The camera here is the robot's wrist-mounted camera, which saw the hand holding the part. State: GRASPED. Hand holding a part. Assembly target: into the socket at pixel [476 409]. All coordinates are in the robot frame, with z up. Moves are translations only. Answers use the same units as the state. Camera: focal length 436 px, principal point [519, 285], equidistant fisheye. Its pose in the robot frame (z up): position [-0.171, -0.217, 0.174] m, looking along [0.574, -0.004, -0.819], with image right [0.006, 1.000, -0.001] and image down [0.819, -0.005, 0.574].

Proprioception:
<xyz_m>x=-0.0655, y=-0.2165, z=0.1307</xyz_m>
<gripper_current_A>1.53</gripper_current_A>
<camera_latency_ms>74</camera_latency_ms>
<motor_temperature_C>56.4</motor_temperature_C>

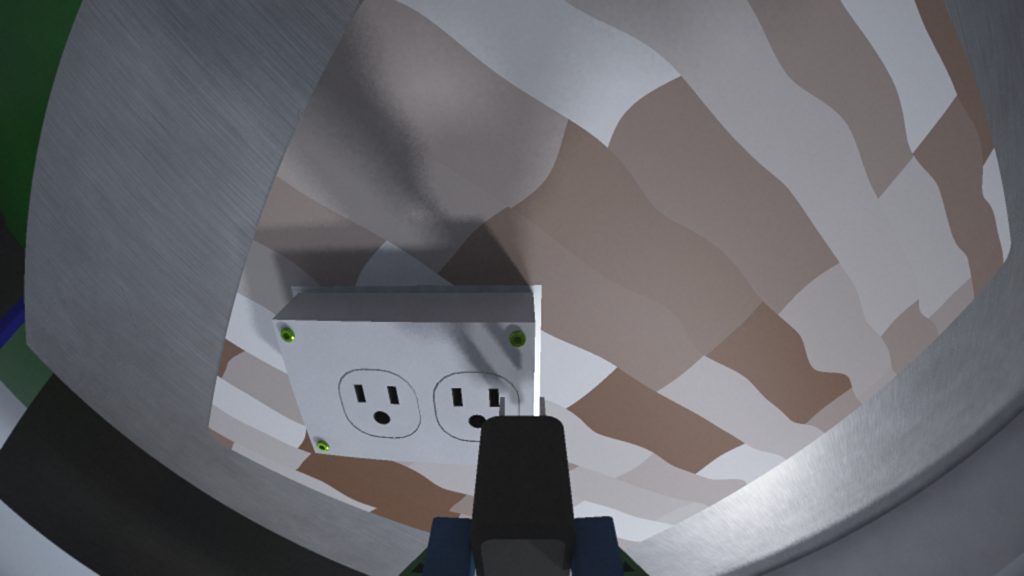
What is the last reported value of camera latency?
74 ms
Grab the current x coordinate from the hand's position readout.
-0.0655 m
